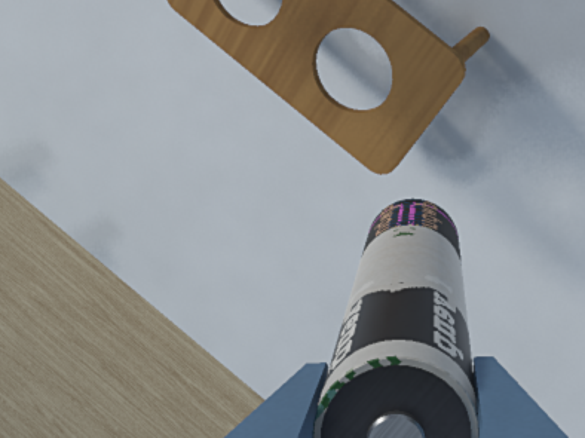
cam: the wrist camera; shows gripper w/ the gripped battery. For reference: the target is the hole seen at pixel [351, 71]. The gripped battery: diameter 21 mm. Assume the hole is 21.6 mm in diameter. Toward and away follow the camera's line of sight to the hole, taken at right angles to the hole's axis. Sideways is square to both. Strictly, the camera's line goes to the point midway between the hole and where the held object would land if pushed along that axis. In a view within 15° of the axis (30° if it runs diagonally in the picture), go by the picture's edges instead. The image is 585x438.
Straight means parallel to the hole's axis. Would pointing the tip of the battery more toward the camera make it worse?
No
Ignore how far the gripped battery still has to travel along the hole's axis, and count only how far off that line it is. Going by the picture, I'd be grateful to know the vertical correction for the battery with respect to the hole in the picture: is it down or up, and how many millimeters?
Up, 39.1 mm
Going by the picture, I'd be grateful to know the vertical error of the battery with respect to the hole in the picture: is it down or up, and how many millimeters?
Down, 39.1 mm
